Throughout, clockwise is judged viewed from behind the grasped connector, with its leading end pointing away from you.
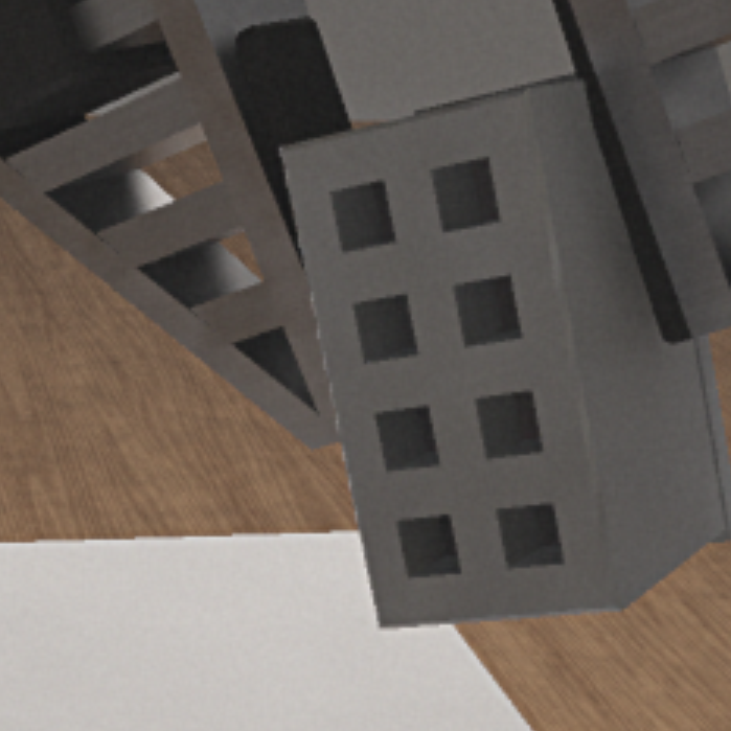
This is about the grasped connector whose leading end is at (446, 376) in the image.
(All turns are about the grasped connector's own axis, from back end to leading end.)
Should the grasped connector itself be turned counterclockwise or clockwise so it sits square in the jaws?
Clockwise
